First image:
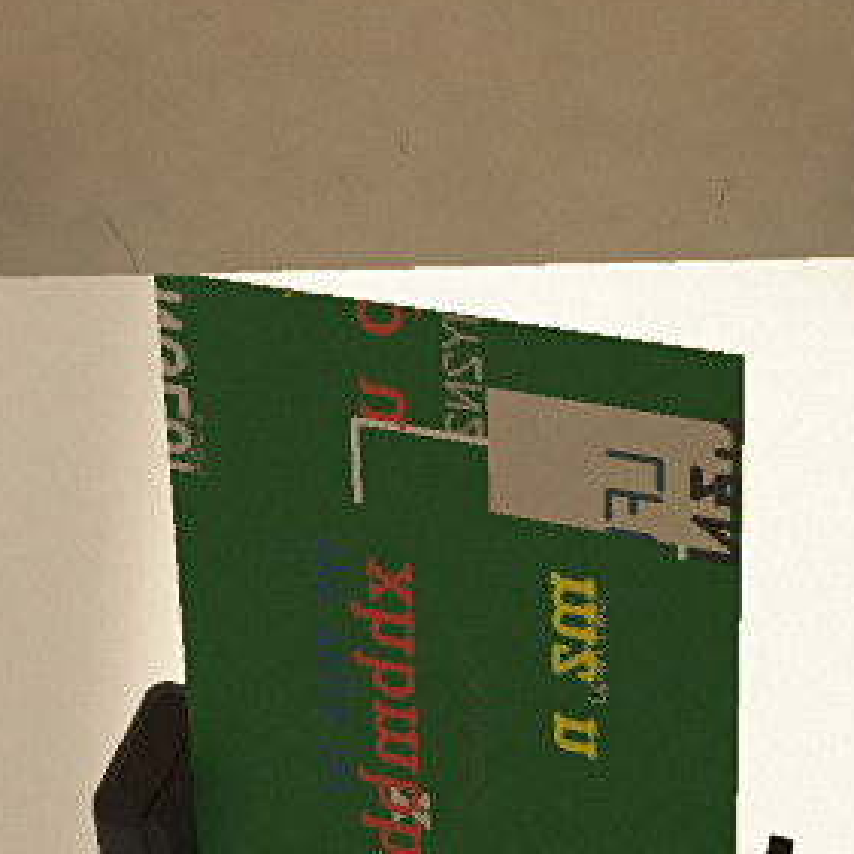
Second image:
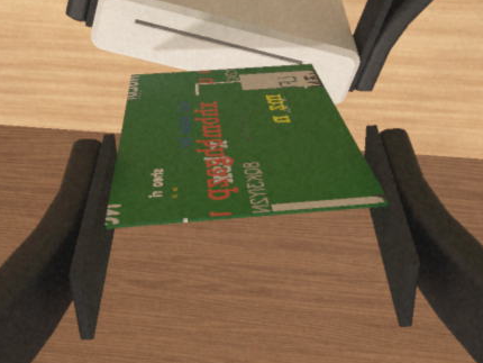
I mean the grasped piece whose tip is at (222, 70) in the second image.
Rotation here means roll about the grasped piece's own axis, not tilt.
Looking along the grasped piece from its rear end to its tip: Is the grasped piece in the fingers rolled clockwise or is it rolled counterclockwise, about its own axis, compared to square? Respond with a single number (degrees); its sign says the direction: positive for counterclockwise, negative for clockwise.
0
